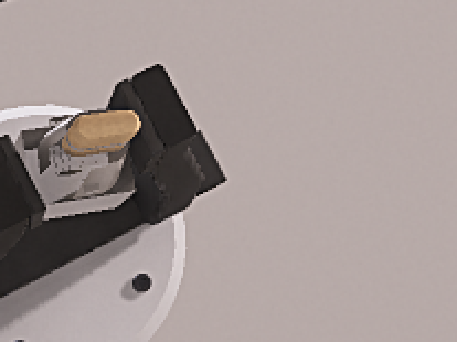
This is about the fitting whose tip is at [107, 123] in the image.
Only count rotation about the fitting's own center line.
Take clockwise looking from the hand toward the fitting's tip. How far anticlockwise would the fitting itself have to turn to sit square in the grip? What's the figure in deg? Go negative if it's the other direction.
-17
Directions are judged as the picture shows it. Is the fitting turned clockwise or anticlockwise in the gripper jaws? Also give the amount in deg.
17° clockwise
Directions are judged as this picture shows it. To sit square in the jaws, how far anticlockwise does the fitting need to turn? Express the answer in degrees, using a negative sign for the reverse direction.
17
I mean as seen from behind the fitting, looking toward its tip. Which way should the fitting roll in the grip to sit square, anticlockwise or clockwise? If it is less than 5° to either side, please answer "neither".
clockwise
